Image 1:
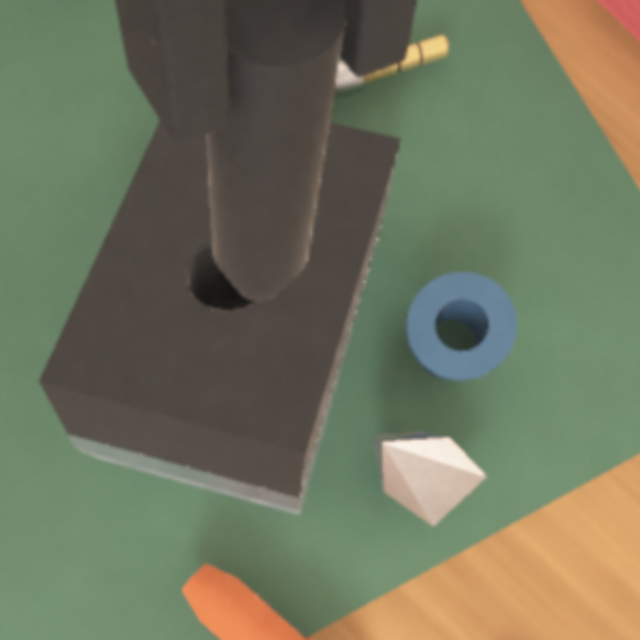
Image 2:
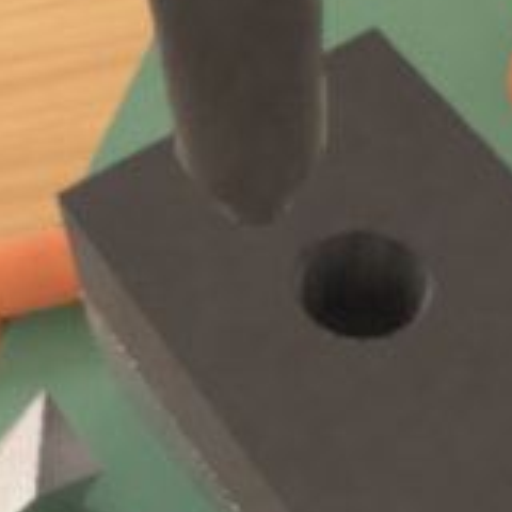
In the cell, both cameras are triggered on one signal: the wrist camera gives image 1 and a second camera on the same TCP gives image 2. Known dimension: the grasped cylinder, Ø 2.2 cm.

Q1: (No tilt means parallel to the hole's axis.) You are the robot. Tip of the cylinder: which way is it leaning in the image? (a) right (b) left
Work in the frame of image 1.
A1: b
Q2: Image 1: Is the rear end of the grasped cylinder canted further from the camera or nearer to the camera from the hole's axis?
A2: Nearer
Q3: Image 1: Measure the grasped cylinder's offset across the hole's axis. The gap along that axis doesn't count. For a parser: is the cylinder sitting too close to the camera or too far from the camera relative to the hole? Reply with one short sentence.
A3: It is too close to the camera.
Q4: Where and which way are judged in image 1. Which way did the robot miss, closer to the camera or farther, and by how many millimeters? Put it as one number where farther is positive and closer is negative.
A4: -16.4 mm
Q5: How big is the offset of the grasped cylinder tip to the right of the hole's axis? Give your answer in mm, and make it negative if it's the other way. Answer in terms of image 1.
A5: 8.0
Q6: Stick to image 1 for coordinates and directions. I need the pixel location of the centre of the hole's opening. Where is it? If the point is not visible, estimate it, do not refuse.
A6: (227, 273)
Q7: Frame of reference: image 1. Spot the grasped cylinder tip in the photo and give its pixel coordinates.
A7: (259, 281)
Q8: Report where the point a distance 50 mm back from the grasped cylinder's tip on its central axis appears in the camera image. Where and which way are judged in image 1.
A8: (268, 111)
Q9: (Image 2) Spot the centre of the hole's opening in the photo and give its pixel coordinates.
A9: (361, 280)
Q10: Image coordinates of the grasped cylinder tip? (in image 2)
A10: (257, 198)
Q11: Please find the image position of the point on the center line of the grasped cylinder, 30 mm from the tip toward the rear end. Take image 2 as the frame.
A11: (240, 48)
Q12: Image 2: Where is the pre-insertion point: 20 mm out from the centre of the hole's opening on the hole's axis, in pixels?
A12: (372, 205)
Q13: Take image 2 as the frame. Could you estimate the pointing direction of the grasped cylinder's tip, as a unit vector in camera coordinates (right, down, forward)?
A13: [0.10, 0.40, 0.91]
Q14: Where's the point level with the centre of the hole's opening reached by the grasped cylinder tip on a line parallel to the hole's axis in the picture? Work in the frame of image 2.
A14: (257, 263)
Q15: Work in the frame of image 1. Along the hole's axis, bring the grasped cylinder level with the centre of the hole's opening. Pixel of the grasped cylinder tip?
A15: (258, 323)
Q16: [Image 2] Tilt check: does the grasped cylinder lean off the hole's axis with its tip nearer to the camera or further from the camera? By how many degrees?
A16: Nearer, 1°
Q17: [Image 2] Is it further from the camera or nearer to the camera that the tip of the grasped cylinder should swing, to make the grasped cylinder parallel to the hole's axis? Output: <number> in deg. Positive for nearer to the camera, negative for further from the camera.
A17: -1
